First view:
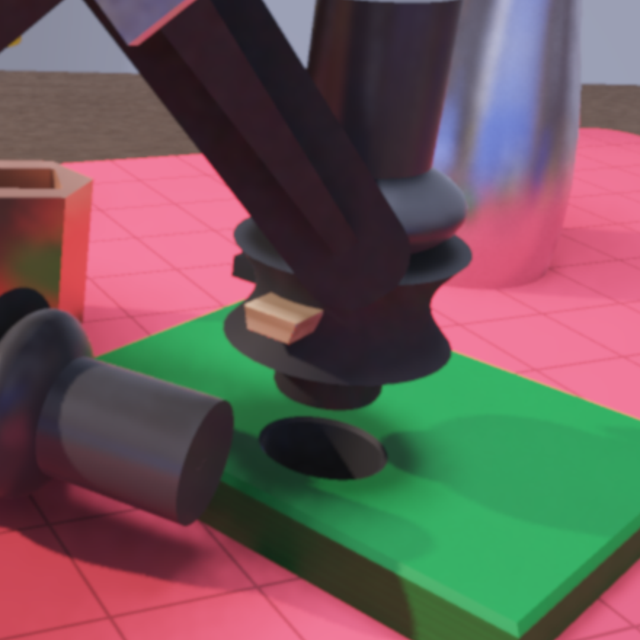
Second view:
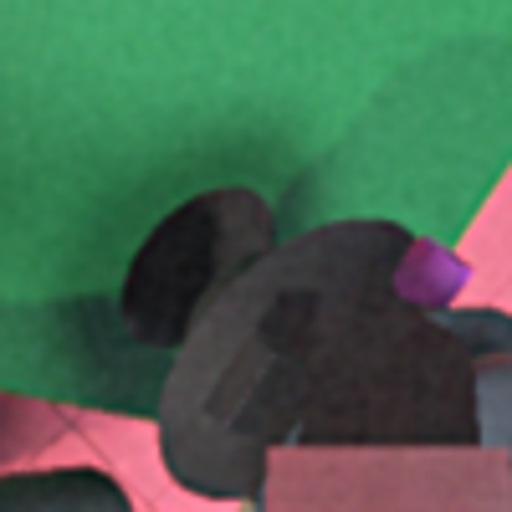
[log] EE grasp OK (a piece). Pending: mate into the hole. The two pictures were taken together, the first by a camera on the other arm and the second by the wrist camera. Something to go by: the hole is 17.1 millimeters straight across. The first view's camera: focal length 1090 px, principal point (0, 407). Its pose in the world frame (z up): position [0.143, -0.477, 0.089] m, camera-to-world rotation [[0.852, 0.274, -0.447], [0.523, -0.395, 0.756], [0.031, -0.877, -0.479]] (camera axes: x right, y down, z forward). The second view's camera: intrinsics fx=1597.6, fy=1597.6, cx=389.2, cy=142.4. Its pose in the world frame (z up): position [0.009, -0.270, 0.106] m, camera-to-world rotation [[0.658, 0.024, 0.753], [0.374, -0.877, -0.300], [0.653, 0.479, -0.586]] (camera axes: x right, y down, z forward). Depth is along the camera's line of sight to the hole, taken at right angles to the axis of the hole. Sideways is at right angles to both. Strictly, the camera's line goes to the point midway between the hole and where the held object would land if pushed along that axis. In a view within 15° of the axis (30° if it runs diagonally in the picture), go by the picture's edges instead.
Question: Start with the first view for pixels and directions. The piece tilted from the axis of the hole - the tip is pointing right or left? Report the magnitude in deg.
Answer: 1.7° right
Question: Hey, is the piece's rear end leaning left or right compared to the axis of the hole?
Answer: left
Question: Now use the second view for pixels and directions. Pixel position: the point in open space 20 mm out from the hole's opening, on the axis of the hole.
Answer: (330, 385)
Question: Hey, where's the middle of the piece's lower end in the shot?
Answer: (250, 312)
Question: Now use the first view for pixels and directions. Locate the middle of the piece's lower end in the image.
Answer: (326, 386)
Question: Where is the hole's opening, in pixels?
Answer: (322, 446)
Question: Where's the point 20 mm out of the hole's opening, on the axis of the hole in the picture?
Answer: (347, 321)
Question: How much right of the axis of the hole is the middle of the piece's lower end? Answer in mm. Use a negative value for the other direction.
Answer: -1
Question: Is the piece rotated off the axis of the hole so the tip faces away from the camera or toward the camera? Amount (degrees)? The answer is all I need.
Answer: 0.7° away
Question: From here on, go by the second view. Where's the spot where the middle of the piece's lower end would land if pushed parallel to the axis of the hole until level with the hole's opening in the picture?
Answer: (193, 260)
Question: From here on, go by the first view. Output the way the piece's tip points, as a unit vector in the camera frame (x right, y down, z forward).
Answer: [0.00, 0.88, 0.48]
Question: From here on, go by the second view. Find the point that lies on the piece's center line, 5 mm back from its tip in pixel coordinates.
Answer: (281, 342)
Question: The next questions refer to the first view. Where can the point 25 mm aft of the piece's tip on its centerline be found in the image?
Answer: (353, 219)
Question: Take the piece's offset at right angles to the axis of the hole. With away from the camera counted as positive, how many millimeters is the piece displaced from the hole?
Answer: 1 mm
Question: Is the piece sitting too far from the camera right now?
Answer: Yes
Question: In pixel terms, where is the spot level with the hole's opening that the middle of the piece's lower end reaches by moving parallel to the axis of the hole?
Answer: (315, 441)
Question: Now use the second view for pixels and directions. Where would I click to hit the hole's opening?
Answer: (200, 268)
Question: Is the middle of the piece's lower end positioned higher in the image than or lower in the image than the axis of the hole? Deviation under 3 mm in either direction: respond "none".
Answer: none
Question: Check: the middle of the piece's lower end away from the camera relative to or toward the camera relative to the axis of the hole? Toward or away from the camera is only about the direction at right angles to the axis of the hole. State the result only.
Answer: toward
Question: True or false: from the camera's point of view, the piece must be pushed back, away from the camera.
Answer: True
